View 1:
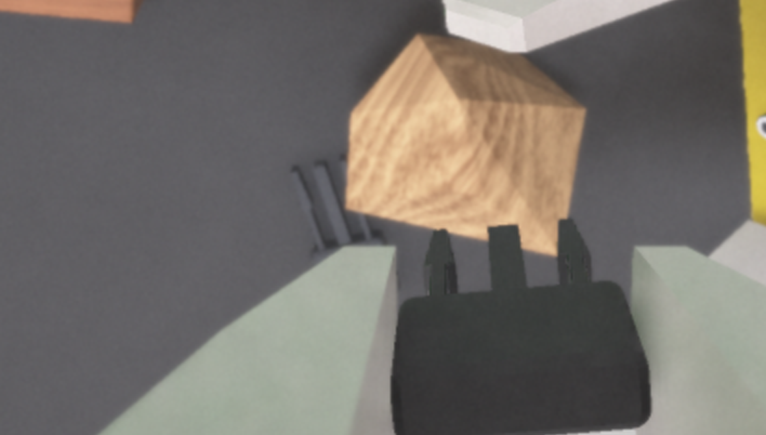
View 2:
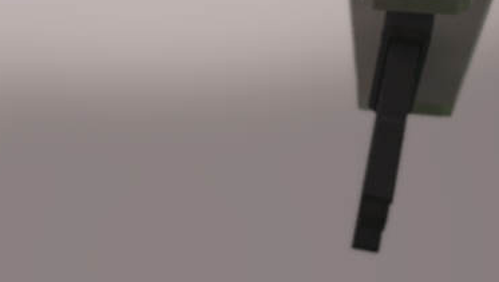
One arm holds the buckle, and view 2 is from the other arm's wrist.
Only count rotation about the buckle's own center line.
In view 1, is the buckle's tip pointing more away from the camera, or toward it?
Away
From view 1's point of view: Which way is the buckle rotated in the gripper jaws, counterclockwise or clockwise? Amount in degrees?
5° counterclockwise
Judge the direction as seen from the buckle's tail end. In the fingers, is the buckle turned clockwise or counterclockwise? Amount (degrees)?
5° counterclockwise
